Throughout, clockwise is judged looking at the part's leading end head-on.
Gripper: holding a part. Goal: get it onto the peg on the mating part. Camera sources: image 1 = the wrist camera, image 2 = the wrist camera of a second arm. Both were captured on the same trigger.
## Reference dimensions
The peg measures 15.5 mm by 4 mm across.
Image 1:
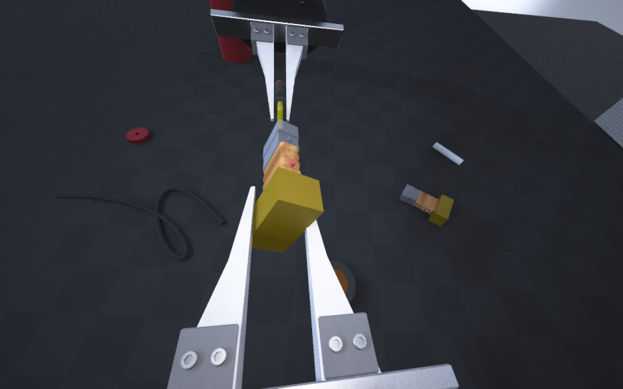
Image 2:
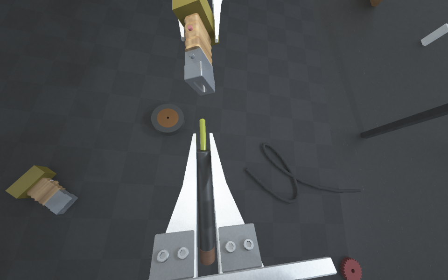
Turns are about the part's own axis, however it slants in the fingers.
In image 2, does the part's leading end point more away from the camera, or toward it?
Toward
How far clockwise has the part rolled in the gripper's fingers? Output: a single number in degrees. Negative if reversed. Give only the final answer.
-24
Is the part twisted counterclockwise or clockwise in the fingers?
Counterclockwise
